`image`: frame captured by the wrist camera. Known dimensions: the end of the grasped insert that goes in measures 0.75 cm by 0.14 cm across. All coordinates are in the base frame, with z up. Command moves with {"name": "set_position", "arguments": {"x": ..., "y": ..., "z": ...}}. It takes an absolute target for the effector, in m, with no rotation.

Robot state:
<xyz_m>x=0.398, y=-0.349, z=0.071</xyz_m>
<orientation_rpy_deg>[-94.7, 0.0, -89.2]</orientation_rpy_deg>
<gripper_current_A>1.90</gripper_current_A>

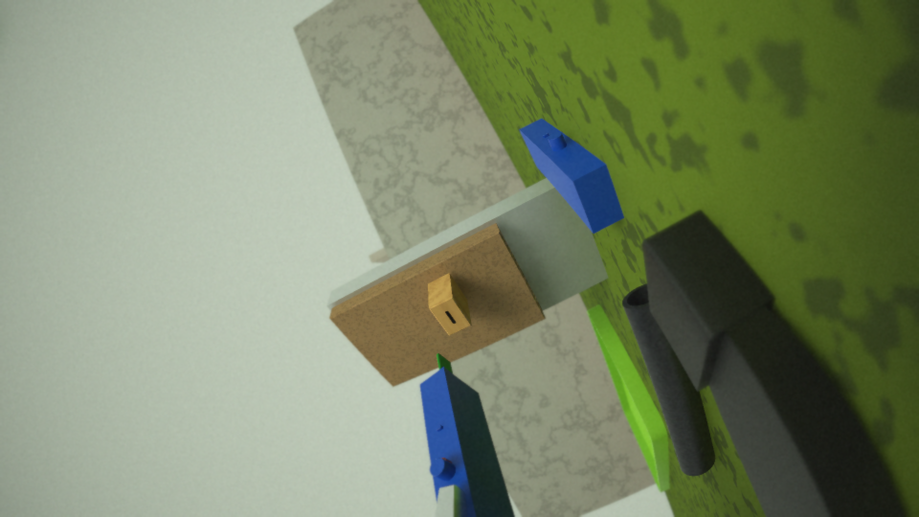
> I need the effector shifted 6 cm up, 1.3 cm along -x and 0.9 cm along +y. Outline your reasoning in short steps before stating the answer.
Now at x=0.398, y=-0.349, z=0.071
Move by x=-0.013, y=0.009, z=0.060
x: 0.398 - 0.013 = 0.385
y: -0.349 + 0.009 = -0.340
z: 0.071 + 0.060 = 0.131
So: {"name": "set_position", "arguments": {"x": 0.385, "y": -0.340, "z": 0.131}}
